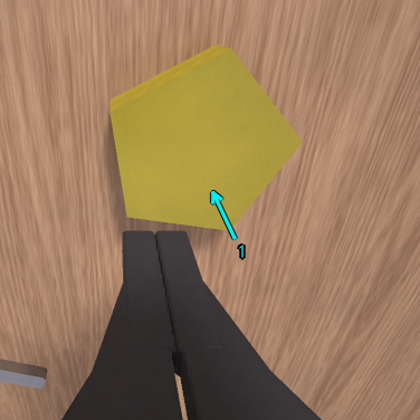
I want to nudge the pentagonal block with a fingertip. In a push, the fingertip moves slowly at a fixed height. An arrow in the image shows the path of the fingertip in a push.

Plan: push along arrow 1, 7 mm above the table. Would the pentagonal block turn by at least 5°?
No.
